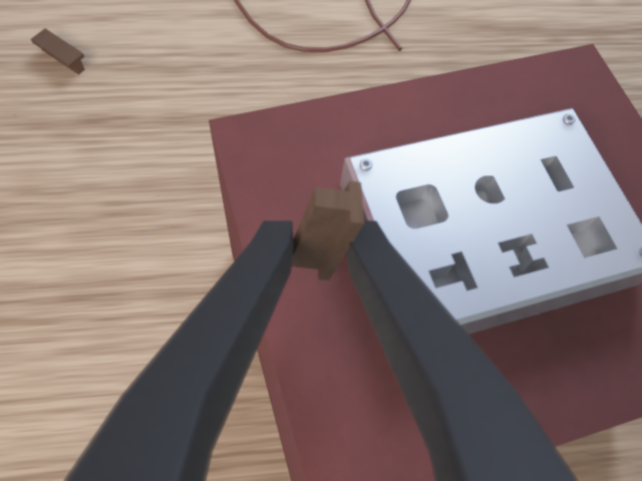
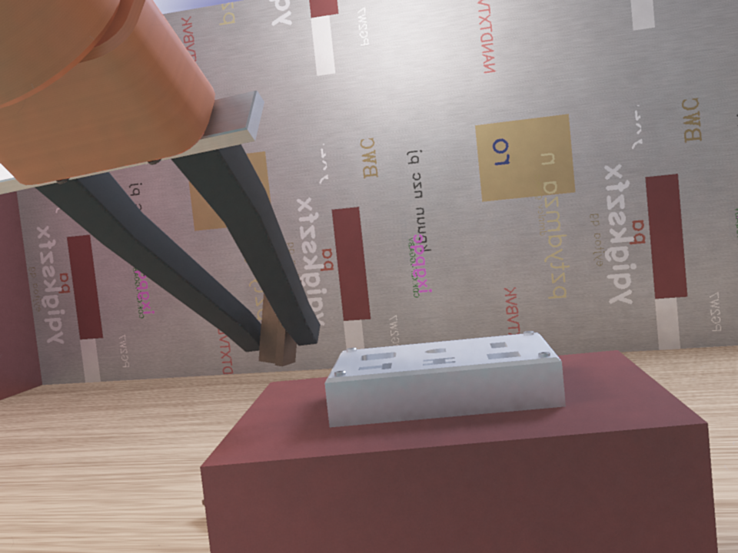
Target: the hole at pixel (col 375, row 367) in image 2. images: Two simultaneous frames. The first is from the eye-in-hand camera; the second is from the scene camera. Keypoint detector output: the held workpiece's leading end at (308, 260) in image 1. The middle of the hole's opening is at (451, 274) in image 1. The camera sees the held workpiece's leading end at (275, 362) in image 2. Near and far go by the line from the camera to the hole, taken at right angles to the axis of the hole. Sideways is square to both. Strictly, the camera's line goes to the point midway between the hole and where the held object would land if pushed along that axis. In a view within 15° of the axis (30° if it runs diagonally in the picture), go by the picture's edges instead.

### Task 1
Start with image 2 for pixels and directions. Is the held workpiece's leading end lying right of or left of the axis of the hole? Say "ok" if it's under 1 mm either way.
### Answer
Left
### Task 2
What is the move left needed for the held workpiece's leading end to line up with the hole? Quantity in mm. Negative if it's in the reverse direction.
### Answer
-39.2
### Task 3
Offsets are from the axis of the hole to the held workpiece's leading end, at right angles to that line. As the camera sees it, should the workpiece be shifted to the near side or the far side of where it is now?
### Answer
the near side
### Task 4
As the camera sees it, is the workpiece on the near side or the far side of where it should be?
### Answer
the far side
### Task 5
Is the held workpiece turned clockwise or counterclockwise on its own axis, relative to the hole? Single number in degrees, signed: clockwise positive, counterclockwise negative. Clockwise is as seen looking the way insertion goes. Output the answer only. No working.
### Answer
16.6
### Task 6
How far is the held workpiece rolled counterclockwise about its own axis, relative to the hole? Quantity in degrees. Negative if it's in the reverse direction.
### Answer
-16.6
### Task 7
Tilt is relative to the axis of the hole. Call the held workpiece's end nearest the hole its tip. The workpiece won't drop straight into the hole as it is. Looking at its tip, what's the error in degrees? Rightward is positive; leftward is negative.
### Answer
-10.7°
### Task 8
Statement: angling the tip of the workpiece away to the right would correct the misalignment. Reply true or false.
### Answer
true
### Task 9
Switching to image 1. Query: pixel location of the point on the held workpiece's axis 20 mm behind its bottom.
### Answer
(325, 227)
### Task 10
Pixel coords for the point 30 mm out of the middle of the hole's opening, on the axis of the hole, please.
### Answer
(481, 230)
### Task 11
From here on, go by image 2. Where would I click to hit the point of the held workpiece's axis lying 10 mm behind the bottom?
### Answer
(277, 338)
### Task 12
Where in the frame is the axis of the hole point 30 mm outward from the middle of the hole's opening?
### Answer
(367, 290)
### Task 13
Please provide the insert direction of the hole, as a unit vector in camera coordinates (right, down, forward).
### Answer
[0.10, 0.99, 0.08]
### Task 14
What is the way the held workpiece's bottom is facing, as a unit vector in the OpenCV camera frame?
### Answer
[-0.08, 0.99, 0.09]
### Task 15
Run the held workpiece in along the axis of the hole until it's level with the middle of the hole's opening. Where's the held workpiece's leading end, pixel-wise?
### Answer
(276, 369)
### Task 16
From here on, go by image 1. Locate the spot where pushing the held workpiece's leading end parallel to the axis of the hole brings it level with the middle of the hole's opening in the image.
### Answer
(308, 264)
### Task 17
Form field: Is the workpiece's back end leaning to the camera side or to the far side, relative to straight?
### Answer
The back end leans 7.0° to the far side.
